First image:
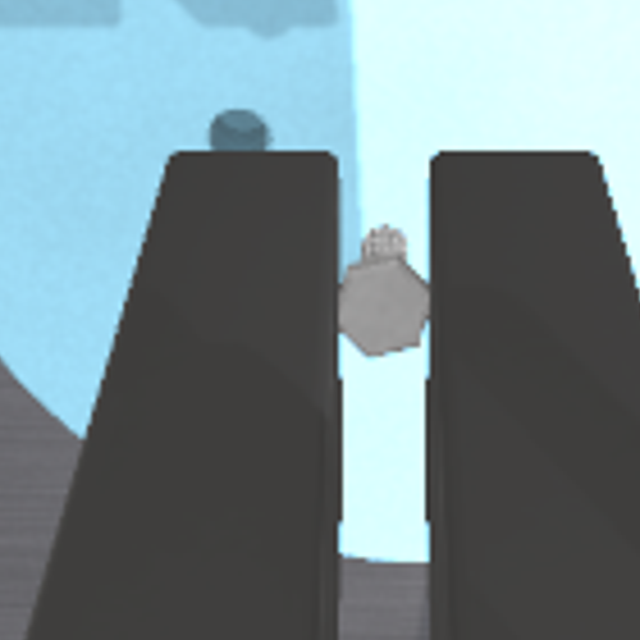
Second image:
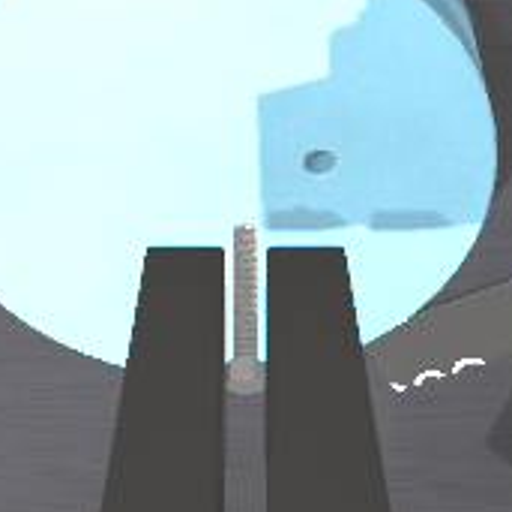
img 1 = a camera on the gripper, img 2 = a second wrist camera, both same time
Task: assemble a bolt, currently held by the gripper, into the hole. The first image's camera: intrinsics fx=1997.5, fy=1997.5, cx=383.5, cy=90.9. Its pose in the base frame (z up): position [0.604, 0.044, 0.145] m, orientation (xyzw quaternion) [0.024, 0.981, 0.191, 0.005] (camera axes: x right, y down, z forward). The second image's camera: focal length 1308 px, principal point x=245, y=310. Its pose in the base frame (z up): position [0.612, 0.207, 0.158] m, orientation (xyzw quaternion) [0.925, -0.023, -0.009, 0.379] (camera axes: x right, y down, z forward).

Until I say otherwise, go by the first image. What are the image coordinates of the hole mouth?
x=237, y=138

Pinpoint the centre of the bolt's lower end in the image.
x=385, y=247

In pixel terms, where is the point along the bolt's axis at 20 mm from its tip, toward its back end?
x=382, y=305

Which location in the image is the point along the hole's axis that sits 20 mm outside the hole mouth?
x=214, y=273

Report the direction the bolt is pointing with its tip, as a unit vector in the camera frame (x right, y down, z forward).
[0.01, -0.07, 1.00]

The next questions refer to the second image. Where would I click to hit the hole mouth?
x=320, y=164

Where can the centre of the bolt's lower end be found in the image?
x=244, y=229

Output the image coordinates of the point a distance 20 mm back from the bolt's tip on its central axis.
x=245, y=374

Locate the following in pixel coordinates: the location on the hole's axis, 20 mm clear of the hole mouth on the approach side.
x=326, y=266

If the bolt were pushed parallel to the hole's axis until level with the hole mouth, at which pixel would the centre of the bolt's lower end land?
x=244, y=157

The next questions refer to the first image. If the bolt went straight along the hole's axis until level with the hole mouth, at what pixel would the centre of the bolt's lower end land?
x=385, y=153

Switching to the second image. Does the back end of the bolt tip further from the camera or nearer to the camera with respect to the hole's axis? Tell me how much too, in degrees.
further, 17.9 degrees

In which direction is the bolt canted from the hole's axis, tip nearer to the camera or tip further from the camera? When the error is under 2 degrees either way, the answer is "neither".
nearer

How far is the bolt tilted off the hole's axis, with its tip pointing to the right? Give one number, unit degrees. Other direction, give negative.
+0.5

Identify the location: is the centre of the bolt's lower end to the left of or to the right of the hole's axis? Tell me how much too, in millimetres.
left, 10 mm

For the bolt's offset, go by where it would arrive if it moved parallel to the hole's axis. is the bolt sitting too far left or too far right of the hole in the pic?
too far left

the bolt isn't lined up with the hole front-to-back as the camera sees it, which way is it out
forward, toward the camera

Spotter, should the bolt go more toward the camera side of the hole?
No

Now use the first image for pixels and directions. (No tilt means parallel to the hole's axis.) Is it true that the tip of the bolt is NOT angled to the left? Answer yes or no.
yes
